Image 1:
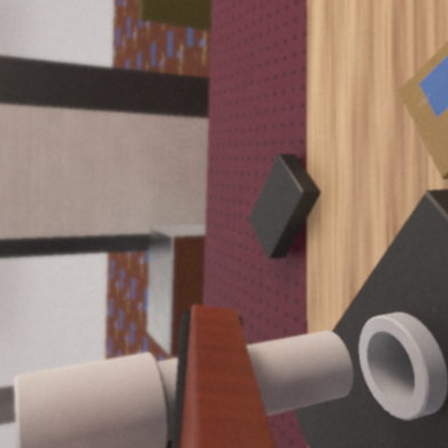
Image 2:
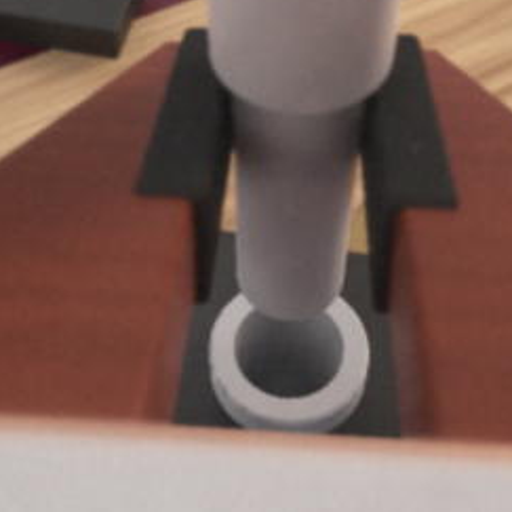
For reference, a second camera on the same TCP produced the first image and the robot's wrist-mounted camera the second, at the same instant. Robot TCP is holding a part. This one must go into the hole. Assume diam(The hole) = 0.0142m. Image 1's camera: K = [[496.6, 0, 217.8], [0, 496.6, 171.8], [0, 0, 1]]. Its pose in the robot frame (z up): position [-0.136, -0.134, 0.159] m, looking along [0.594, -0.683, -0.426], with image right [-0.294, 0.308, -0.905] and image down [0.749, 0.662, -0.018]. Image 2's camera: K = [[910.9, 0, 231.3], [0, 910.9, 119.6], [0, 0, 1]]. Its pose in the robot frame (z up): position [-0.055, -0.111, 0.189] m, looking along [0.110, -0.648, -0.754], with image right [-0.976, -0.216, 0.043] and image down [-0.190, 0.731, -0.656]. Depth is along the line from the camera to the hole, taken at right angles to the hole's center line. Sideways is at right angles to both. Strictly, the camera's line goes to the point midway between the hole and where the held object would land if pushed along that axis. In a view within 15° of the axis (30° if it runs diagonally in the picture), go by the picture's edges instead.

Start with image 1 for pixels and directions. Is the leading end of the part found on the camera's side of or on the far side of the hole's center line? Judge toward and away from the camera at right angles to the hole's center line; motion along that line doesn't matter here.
Far side
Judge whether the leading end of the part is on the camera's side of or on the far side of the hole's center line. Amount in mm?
Far side, 1.9 mm
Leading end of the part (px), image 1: (333, 363)
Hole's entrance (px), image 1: (389, 366)
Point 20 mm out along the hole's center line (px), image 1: (307, 385)
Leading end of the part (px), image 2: (290, 273)
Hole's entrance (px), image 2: (288, 346)
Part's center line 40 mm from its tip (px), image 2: (301, 29)
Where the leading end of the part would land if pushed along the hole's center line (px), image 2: (288, 322)
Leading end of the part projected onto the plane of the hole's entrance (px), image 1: (379, 353)
